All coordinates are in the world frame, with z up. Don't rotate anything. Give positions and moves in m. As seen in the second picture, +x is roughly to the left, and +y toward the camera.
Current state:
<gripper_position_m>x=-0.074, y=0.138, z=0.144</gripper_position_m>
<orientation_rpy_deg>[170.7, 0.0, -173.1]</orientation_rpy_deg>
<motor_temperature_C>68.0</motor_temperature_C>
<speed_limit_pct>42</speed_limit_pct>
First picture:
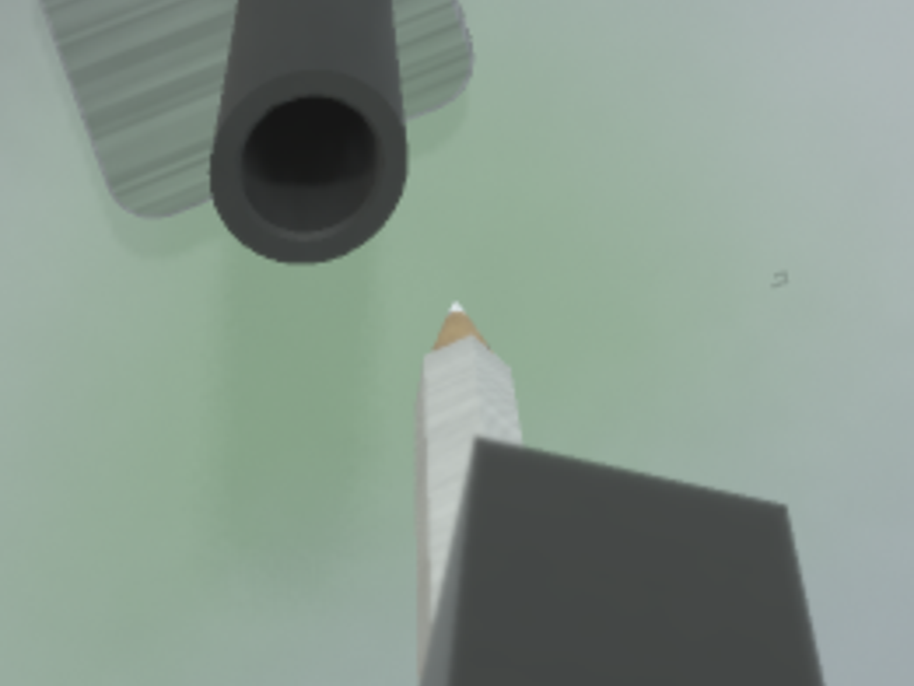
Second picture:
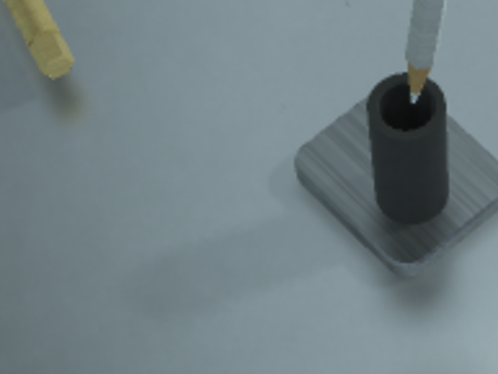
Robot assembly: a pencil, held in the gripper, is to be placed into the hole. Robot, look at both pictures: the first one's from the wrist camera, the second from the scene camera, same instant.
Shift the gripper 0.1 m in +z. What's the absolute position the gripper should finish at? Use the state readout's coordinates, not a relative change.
x=-0.074, y=0.138, z=0.244

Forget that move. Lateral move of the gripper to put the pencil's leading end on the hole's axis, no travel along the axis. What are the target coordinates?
x=-0.072, y=0.124, z=0.144
